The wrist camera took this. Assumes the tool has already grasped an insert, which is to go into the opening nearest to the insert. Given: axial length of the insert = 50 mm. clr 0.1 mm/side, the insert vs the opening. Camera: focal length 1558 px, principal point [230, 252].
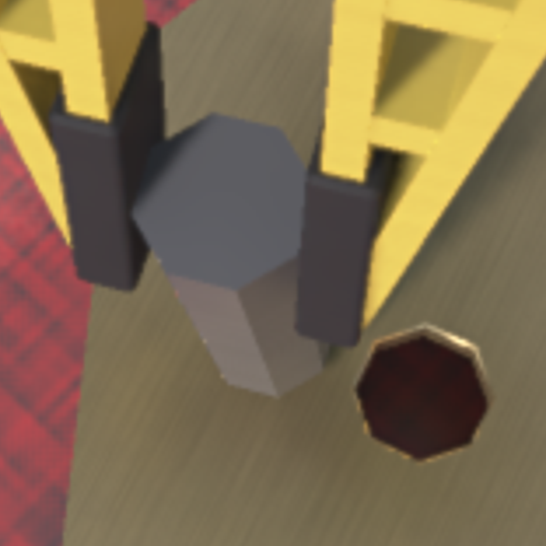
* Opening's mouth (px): [423, 392]
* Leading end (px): [269, 331]
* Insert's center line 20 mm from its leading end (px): [254, 288]
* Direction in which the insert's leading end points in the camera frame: [0.09, 0.25, 0.96]
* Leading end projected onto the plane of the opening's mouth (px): [270, 335]

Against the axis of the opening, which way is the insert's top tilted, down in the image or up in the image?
Down

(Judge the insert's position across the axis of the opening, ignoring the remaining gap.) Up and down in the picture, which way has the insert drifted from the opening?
Up

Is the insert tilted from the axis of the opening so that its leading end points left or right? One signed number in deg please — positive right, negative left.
1.9

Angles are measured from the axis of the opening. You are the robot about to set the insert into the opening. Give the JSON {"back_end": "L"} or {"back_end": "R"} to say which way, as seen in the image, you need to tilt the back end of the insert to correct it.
{"back_end": "R"}
